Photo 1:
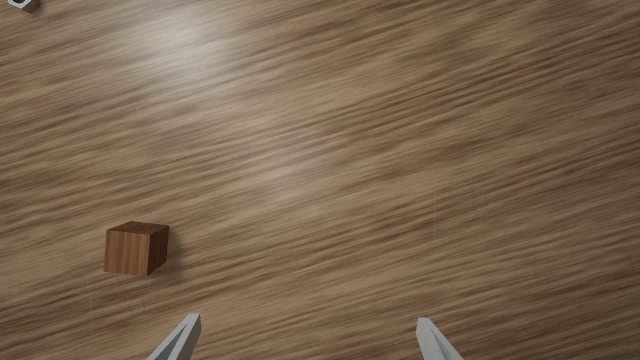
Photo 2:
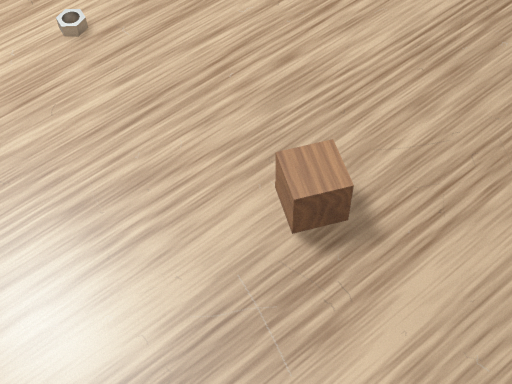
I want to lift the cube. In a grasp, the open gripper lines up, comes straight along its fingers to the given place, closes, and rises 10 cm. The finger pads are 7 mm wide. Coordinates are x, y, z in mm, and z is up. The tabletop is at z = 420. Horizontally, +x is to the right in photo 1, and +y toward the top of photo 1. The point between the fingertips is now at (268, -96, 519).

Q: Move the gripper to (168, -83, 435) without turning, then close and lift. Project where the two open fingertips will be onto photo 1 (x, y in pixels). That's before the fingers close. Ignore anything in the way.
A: (77, 225) and (200, 228)

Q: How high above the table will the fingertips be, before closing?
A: 15 mm

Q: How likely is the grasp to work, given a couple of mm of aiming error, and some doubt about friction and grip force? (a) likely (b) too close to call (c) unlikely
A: a
